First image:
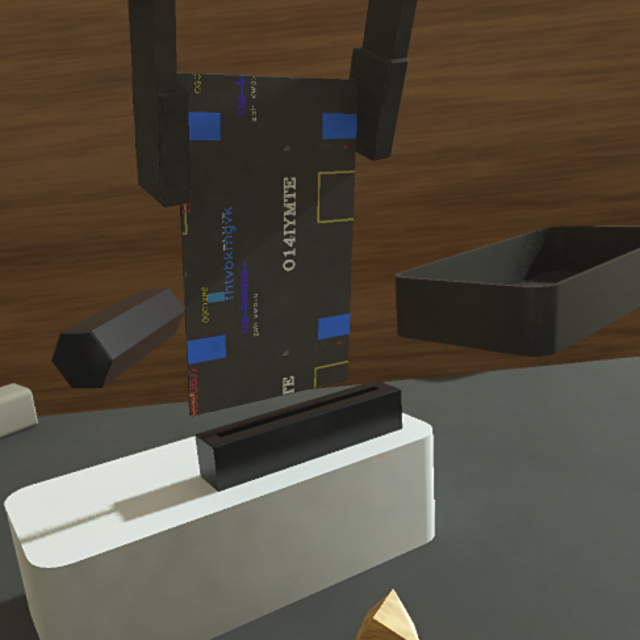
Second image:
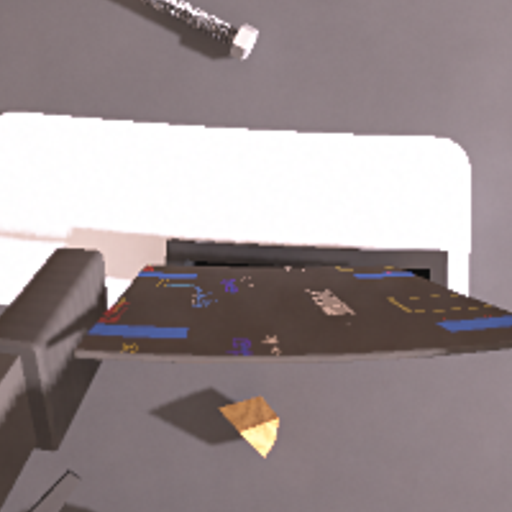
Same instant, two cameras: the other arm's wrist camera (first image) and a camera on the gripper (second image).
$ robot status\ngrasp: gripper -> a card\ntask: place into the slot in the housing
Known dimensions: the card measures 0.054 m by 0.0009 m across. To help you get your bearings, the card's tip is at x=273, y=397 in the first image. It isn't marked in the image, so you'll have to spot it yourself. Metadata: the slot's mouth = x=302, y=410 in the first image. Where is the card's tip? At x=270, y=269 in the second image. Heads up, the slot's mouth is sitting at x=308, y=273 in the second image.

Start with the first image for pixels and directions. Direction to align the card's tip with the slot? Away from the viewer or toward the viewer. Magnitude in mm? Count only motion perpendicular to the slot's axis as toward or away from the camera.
away, 3 mm
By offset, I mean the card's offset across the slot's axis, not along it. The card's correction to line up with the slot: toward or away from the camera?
Away
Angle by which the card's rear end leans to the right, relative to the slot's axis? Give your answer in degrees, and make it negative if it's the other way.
5
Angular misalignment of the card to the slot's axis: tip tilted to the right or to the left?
left
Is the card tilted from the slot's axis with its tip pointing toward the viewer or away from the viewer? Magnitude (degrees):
away, 1°
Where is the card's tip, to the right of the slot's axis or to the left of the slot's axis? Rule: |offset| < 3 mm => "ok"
left
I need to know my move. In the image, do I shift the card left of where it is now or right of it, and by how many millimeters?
Right of it, 8 mm
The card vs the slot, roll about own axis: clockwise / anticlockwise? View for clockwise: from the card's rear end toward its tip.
anticlockwise
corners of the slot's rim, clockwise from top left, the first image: x=215, y=434, x=374, y=386, x=380, y=388, x=220, y=437
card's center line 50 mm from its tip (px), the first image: x=273, y=222
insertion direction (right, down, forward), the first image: [0.10, 0.95, 0.30]
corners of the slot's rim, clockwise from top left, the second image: x=185, y=260, x=430, y=268, x=429, y=281, x=184, y=273
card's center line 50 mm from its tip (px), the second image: x=296, y=305
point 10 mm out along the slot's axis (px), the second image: x=311, y=276
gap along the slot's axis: 6 mm
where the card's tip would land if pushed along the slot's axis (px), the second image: x=270, y=267
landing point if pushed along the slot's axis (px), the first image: x=275, y=416
